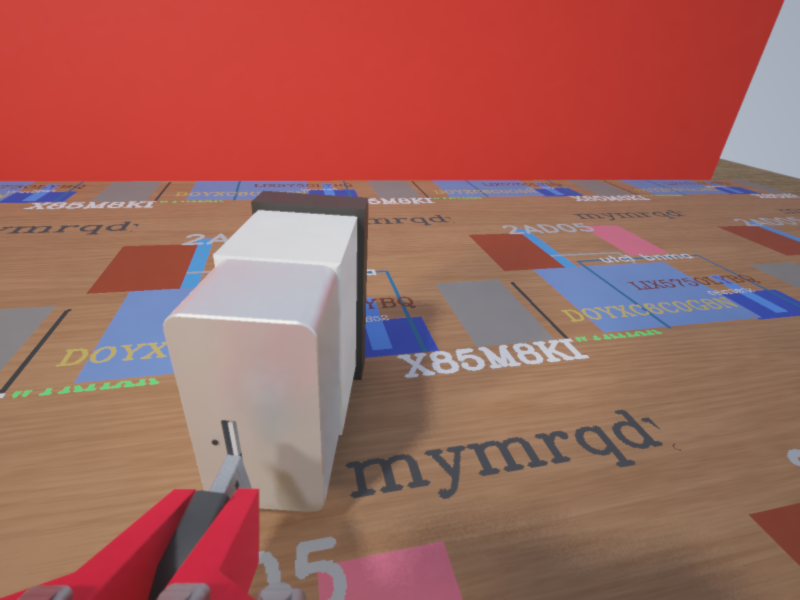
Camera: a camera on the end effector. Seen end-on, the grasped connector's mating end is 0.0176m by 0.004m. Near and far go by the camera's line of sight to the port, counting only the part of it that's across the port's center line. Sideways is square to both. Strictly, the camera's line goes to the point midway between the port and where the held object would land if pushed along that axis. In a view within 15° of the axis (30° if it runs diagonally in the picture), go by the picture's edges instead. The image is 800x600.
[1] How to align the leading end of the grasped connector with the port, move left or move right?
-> left

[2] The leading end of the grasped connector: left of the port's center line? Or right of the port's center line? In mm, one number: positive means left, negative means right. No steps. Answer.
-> -6

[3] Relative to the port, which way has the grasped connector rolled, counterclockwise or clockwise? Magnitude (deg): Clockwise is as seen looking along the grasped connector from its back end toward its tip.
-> counterclockwise, 2°

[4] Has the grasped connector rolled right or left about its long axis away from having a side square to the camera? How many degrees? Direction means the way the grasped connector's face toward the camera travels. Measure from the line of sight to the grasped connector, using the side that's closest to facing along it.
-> left, 24°

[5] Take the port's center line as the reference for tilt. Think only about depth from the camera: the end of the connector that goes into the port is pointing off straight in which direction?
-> Toward the camera

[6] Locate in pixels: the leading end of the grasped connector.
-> (240, 473)

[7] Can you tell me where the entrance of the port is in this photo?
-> (232, 443)

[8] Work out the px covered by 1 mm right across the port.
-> 3.5

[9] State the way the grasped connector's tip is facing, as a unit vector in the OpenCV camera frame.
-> [0.12, -0.60, 0.79]

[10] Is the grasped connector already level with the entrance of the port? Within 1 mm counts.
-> no

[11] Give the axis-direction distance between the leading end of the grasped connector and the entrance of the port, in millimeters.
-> 10 mm

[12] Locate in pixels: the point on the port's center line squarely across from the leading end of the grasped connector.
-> (218, 471)

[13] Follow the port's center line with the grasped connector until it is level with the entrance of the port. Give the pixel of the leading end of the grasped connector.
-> (252, 445)
